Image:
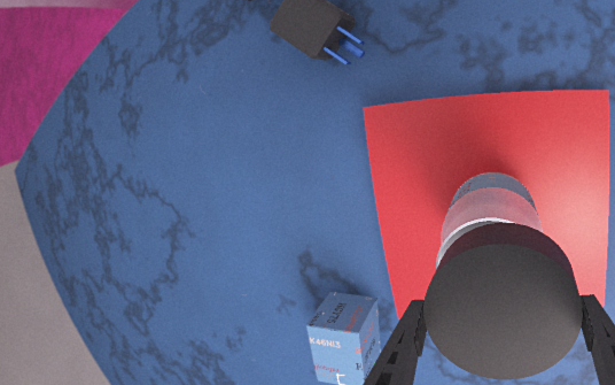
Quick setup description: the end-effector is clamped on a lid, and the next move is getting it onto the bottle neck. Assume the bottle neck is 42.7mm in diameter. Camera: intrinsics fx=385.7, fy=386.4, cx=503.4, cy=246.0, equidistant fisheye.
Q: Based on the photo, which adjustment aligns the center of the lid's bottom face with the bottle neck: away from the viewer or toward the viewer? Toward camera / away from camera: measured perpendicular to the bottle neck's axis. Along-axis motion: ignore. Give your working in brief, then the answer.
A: Leading end at x=505, y=289, bottle neck at x=490, y=271
Gap along the axis ≈ 16.9 mm
Pushed straight on, it lands at x=504, y=267
Its miss has a component of 4.0 px toward the viewer
Scale that way ≈ 2.37 px/mm
Offset = 4.0 / 2.37 = 1.7 mm
Answer: away
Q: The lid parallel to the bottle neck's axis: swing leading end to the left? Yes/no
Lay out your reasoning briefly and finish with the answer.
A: Leading end at x=505, y=289
10 mm back along its center line: x=503, y=303
If it were straight, that would be at x=505, y=304
The difference has a component of 2.0 px to the left
At about 3.16 px/mm, that's 2.0 / 3.16 = 0.6 mm
Its back end leans asin(0.6 / 10) = 3° that way, so its leading end points to the right
Answer: yes
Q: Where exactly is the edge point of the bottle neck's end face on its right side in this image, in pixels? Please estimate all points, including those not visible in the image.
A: x=544, y=271
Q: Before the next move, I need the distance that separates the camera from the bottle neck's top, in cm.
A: 14.7 cm
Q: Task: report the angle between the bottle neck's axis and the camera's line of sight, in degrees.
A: 26°
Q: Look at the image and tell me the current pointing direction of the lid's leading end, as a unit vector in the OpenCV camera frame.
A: [0.05, -0.37, 0.93]
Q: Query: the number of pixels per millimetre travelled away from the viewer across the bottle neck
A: 2.4
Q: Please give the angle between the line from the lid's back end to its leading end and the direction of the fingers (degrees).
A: 8°
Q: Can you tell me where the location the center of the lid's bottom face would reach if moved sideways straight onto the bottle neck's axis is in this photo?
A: x=490, y=293
